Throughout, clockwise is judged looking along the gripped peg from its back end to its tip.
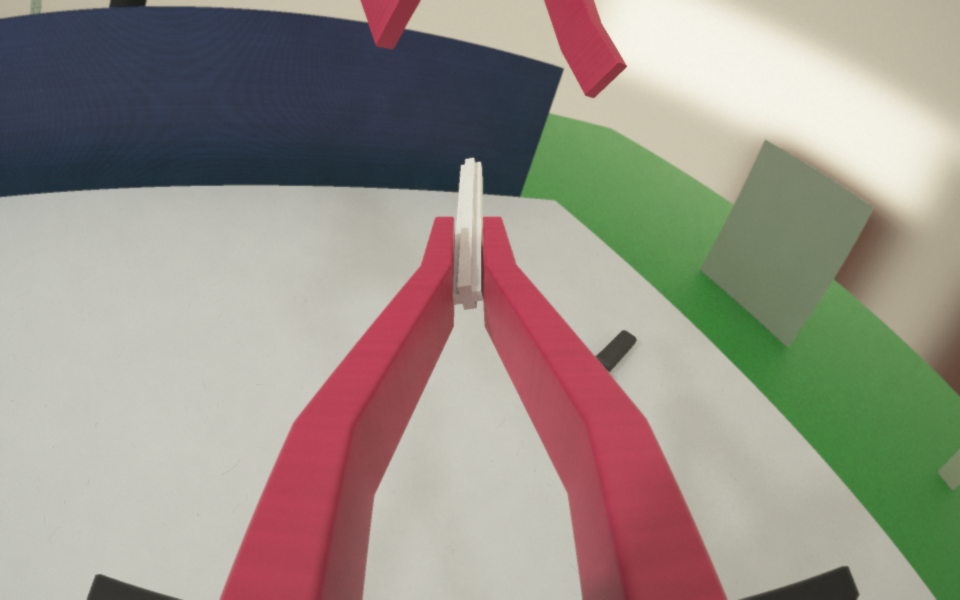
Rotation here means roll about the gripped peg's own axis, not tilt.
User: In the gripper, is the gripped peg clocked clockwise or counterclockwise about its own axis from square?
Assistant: counterclockwise
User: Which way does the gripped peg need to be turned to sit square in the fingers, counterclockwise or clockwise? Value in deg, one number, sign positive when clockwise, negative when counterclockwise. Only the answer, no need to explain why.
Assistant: 12
